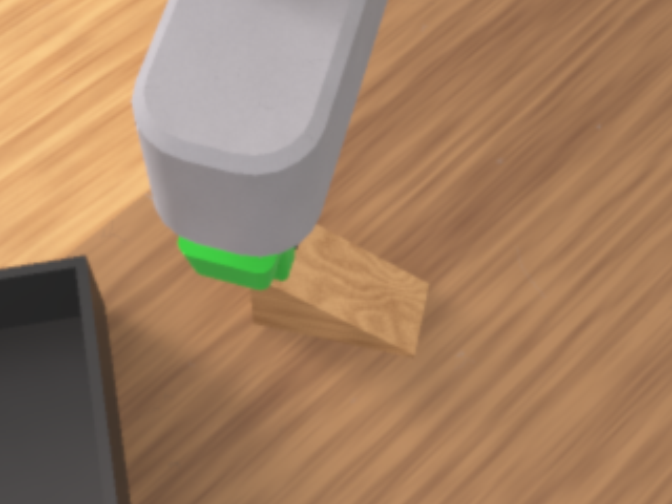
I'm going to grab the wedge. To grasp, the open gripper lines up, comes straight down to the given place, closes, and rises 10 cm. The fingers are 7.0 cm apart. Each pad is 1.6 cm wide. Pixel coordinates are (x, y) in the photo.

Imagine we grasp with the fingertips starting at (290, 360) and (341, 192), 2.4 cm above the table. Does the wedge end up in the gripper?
Yes.
